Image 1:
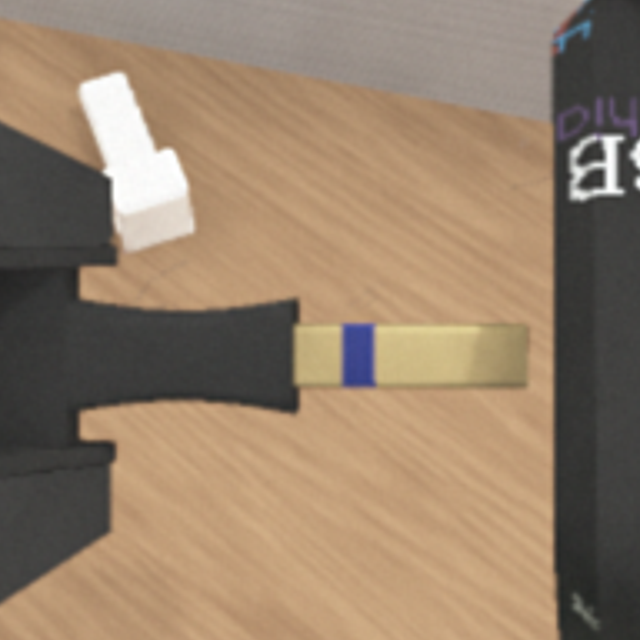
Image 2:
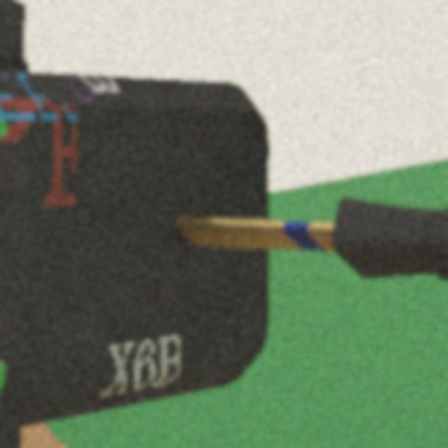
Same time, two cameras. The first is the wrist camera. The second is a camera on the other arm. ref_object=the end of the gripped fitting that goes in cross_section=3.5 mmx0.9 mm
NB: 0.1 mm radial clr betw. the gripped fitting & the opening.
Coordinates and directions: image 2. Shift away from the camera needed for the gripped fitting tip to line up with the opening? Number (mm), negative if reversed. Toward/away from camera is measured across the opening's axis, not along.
2
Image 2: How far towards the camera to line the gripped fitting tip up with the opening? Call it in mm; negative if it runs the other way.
-2
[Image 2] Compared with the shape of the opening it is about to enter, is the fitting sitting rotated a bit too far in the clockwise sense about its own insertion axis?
Yes
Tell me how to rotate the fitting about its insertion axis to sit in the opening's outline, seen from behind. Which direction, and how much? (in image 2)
Counterclockwise, 25 degrees
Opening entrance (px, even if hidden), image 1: (555, 398)
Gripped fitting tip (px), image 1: (527, 356)
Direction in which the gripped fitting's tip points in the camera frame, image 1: [0.99, -0.01, -0.16]
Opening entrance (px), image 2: (188, 232)
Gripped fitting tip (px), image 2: (189, 231)
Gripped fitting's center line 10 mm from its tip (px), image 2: (318, 237)
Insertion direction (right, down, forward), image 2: [-0.83, 0.00, 0.56]
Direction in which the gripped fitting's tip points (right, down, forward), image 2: [-0.83, 0.00, 0.56]
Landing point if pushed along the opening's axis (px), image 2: (170, 230)
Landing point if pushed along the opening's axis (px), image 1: (555, 356)
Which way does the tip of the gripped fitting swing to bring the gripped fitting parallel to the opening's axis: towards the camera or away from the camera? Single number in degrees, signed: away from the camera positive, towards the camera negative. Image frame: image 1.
0
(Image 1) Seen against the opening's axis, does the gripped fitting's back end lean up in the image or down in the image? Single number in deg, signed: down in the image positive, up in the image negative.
0
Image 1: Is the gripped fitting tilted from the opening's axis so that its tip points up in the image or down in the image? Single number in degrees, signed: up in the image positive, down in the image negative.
0
